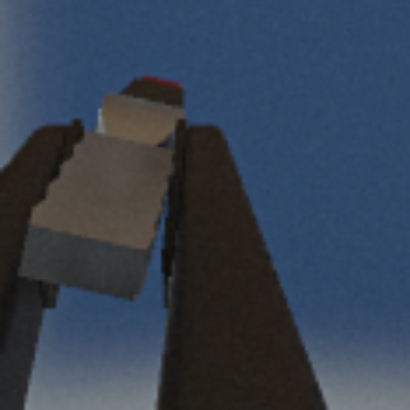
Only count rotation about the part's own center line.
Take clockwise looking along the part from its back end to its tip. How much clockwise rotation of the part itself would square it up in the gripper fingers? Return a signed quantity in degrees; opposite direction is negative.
-13

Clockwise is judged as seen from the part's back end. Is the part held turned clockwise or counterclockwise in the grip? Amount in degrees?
13 degrees clockwise
